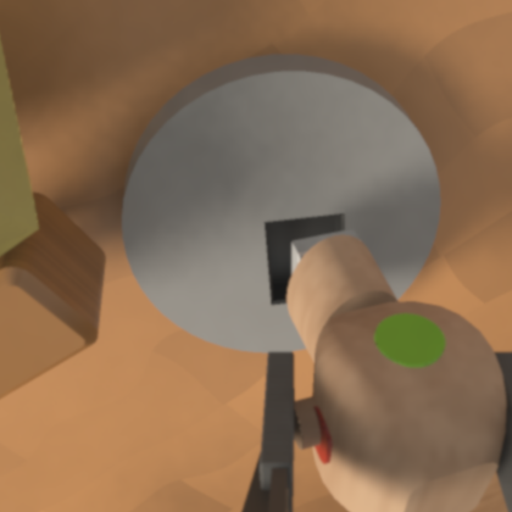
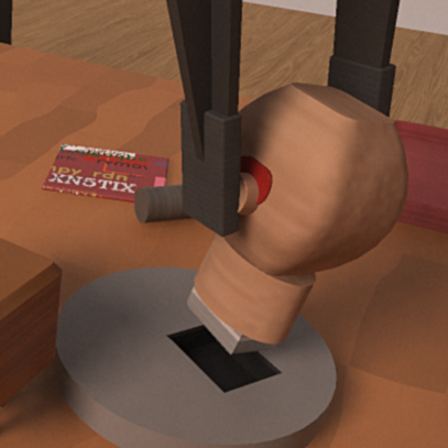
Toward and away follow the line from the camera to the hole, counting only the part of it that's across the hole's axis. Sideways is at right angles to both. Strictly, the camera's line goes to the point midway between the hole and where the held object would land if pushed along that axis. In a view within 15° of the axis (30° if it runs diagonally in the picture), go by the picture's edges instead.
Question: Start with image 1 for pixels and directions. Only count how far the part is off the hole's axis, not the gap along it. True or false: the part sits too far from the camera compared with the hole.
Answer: False
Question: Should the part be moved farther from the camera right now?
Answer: Yes
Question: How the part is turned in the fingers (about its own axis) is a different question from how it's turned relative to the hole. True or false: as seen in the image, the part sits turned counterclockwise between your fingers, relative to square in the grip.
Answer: False
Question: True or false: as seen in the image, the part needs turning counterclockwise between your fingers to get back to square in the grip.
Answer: True
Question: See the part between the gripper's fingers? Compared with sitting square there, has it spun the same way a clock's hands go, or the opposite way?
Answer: It has spun the same way as a clock's hands, by 2°.
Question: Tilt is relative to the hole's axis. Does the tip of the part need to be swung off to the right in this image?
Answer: Yes.
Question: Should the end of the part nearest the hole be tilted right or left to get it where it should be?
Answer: right
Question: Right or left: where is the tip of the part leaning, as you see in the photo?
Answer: left
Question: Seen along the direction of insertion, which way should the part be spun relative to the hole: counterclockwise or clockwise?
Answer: It should be spun counterclockwise.
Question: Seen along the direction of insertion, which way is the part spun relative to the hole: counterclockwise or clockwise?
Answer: It's spun clockwise.
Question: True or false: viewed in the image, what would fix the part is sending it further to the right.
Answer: False
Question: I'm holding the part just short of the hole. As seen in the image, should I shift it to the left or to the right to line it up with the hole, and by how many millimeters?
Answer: To the left, 3.1 mm
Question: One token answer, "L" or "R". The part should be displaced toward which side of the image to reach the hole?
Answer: L
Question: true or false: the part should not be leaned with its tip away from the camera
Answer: false
